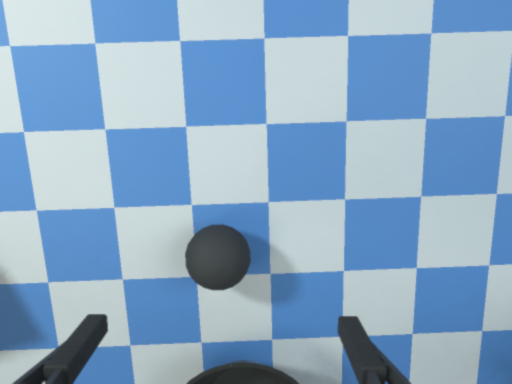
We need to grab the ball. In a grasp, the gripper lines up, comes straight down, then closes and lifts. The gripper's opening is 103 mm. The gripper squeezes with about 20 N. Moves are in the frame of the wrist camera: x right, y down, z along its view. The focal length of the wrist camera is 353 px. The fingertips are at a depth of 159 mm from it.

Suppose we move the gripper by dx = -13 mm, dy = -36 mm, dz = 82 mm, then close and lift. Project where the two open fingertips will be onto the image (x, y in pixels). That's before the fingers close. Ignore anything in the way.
(139, 225) and (290, 227)

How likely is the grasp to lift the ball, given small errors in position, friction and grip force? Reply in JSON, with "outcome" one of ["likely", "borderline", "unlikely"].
{"outcome": "unlikely"}

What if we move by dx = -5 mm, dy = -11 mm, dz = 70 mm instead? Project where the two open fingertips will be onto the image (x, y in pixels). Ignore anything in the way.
(146, 265) and (305, 267)

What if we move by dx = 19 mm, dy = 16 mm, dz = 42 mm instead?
(172, 324) and (353, 325)
